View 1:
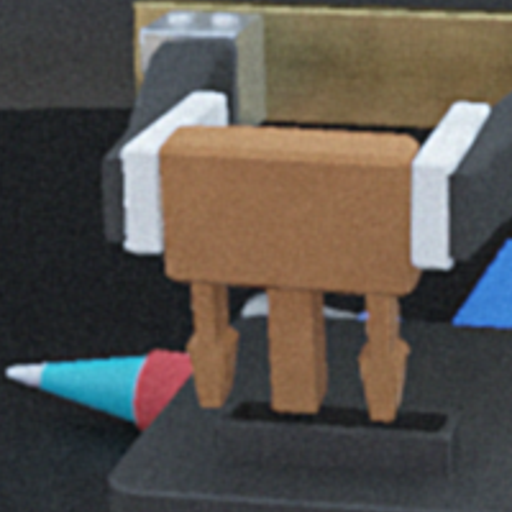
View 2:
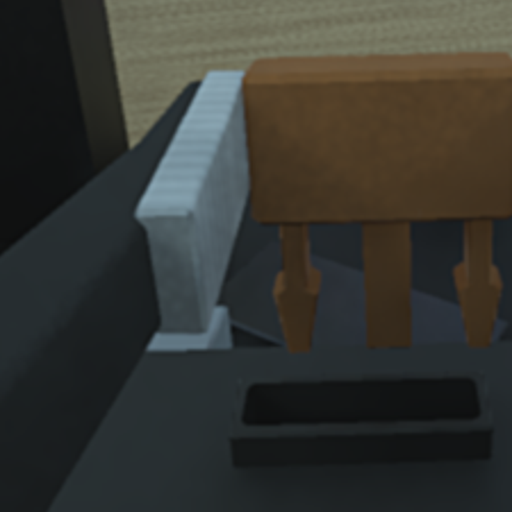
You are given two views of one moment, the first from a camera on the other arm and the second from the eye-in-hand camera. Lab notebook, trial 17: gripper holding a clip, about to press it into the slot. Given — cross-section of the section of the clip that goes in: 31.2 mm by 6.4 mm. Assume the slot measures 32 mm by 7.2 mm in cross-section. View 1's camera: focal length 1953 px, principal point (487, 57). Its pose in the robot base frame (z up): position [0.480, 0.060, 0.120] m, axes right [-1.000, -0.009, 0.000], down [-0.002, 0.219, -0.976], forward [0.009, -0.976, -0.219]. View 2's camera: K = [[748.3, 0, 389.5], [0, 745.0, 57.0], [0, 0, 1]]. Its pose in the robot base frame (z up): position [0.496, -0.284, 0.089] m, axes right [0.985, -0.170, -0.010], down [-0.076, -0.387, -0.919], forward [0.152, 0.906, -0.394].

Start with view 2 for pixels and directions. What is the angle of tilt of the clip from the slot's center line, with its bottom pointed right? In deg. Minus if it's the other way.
0.5
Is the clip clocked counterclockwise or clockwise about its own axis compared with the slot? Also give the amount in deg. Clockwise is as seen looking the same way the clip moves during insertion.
clockwise, 0.6°
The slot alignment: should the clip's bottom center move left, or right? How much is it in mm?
left, 4.0 mm
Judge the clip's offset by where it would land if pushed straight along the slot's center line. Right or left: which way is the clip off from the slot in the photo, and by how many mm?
Right, 4.0 mm
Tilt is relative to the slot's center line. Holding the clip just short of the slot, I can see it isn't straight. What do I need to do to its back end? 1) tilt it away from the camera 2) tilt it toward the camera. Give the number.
2
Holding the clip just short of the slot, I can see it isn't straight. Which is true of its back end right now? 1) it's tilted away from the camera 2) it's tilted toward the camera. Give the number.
1
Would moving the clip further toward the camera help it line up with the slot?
Yes
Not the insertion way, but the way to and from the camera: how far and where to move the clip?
6.9 mm closer to the camera
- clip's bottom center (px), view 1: (300, 402)
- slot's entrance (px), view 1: (339, 416)
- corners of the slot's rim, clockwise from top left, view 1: (240, 400), (450, 413), (441, 432), (226, 419)
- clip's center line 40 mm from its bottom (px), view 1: (287, 144)
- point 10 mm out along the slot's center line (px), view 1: (337, 352)
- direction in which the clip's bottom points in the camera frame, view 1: [0.01, 0.94, 0.34]
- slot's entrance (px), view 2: (361, 400)
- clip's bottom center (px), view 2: (389, 335)
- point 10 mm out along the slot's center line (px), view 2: (359, 344)
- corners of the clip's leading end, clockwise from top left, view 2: (292, 324), (484, 319), (490, 347), (287, 353)
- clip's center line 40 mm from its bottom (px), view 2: (381, 67)
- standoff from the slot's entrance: 4.8 mm
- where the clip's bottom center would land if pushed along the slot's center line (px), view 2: (389, 361)
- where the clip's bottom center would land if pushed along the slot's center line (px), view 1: (301, 433)
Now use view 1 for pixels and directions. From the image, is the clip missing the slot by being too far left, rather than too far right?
Yes
